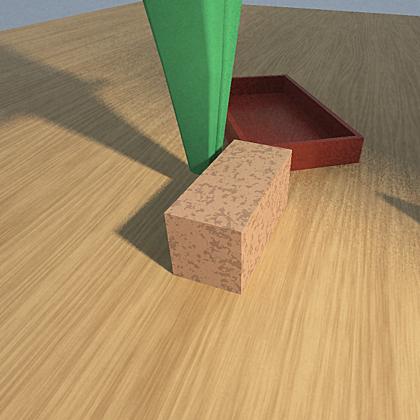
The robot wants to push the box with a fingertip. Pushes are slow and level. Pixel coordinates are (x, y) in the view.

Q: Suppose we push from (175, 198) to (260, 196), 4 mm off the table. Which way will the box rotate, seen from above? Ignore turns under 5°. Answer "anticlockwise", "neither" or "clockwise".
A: clockwise
